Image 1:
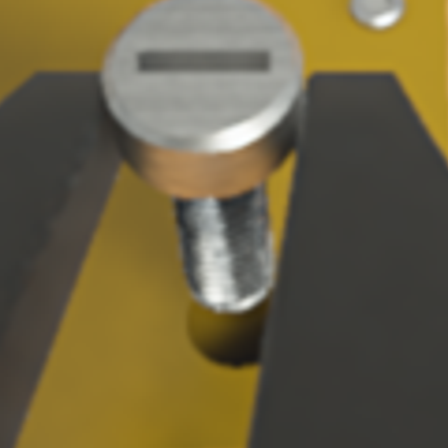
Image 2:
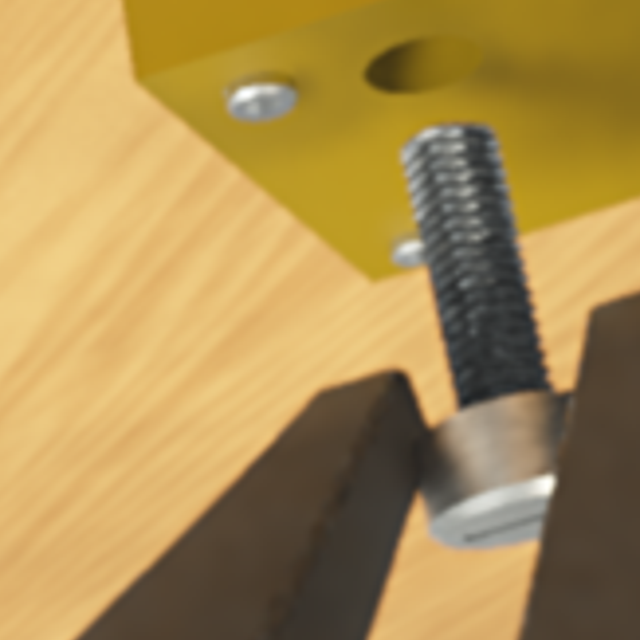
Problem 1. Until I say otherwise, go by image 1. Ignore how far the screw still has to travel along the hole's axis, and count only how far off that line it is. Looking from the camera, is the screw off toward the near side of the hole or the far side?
Far side
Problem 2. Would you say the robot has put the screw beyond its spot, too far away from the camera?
Yes
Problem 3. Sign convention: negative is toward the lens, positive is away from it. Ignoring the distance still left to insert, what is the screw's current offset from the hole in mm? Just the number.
1
